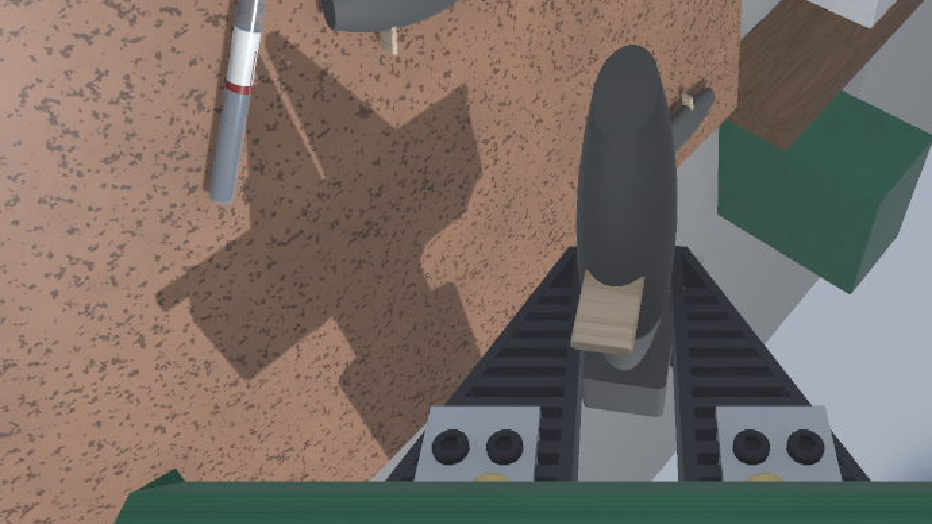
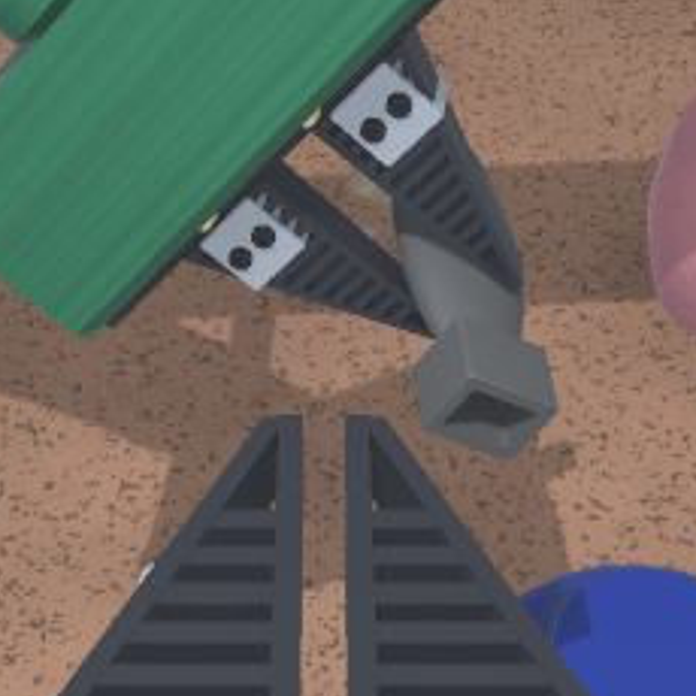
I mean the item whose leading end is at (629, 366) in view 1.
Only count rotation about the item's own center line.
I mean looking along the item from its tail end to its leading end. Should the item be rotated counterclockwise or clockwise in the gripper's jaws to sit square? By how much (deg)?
9° counterclockwise

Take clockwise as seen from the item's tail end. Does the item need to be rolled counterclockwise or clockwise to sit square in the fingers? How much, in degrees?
9° counterclockwise

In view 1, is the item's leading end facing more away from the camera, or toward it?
Away

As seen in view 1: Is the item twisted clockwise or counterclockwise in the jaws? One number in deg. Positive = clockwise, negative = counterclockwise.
9

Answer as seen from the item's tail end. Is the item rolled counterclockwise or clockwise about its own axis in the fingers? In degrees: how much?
9° clockwise
